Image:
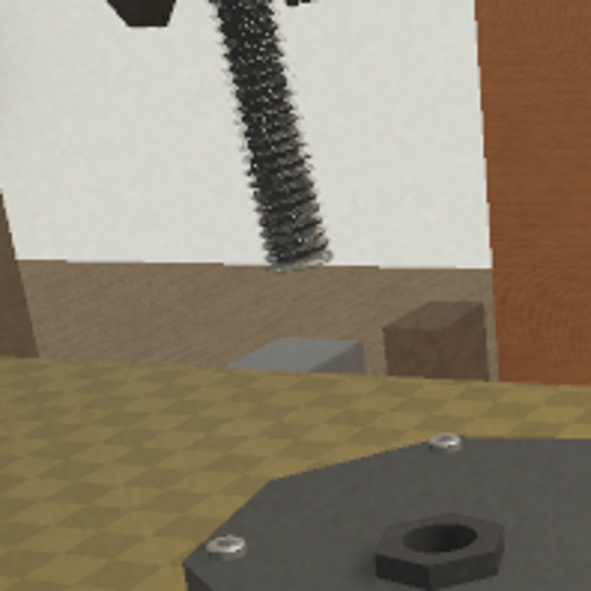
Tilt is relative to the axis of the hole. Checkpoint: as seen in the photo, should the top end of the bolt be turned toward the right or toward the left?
right
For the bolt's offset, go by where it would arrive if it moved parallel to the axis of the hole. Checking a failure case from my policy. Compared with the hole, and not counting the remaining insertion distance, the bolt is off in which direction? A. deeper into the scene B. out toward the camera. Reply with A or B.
A
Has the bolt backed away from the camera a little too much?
Yes
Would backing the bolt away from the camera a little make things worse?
Yes
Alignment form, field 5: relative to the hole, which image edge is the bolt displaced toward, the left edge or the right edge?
Left edge
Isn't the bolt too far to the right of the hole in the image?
No
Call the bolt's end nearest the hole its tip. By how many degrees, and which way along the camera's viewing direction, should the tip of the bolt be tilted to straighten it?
3.3° away from the camera
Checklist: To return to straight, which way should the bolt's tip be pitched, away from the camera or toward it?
The tip should be pitched 3.3° away from the camera.
